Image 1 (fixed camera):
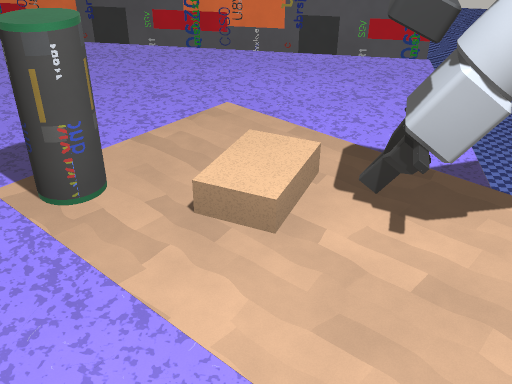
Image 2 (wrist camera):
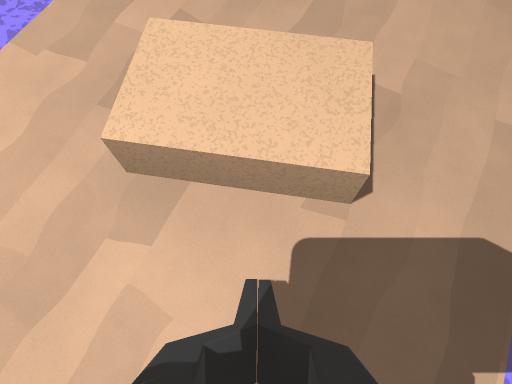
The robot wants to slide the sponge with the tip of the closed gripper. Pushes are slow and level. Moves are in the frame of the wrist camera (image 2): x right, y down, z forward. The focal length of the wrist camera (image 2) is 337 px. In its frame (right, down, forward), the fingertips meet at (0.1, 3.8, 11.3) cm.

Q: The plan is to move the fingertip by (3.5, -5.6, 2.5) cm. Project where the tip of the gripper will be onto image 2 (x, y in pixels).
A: (343, 146)

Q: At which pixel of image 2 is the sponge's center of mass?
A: (247, 108)

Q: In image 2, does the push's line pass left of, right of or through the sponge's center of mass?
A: Right of it

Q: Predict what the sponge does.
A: It slides, and turns counterclockwise by about 20° (seen from above).
